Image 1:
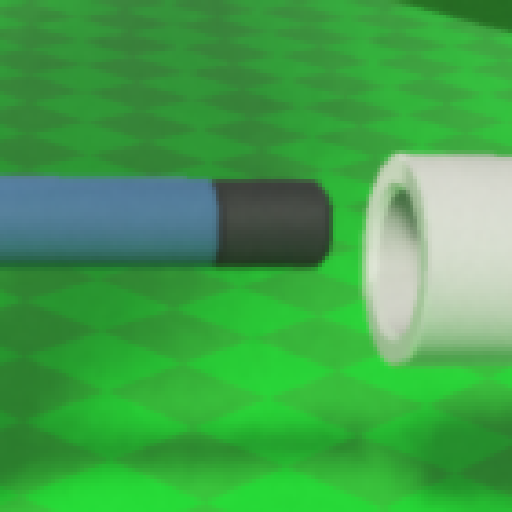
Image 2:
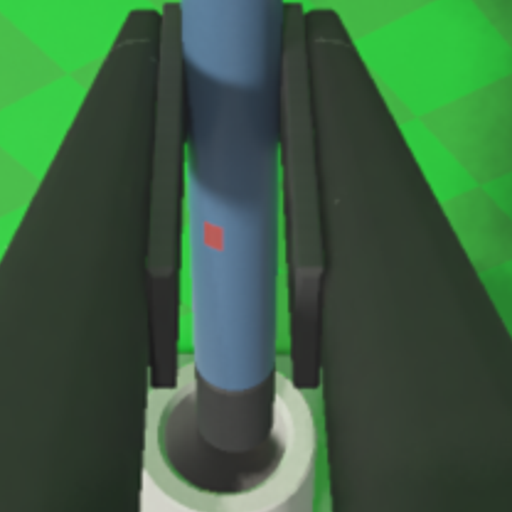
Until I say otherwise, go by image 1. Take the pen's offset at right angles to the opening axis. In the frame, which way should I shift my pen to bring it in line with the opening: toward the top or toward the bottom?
bottom
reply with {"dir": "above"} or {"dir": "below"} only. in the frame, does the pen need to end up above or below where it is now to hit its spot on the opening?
{"dir": "below"}
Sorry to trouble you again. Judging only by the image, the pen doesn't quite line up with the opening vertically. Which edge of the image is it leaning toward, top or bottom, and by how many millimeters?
Top, 4.1 mm
